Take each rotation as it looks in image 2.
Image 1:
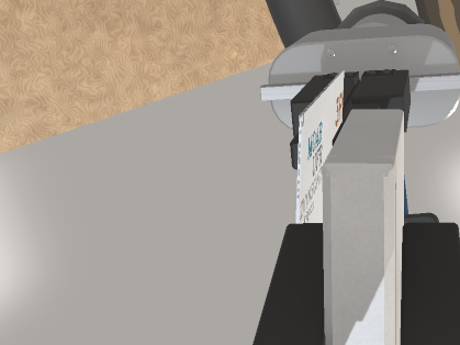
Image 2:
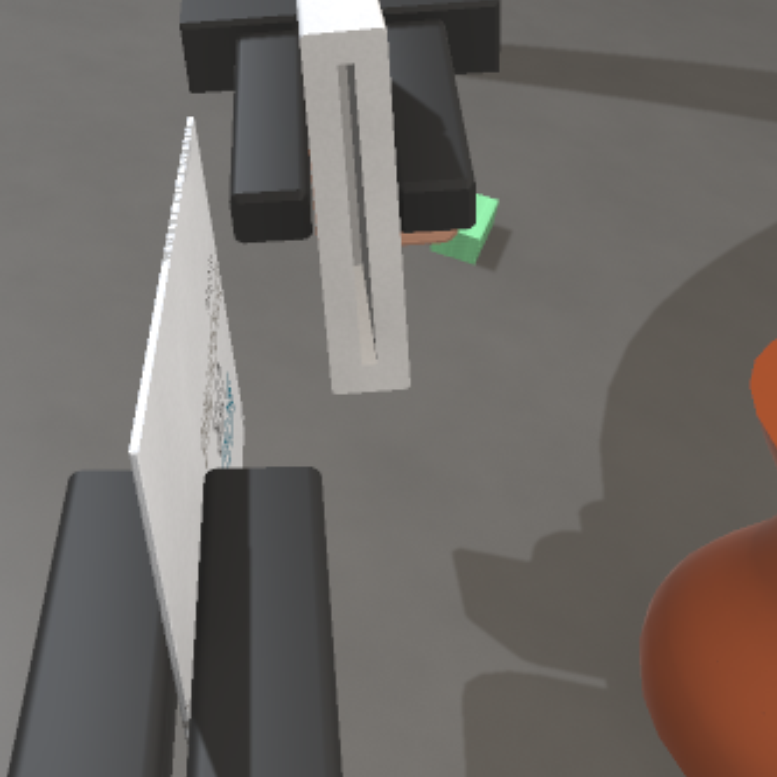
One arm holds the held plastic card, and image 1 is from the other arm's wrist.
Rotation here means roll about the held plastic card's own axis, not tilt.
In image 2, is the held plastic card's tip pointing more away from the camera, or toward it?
Away
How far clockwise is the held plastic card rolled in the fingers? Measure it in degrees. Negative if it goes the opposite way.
-6.4
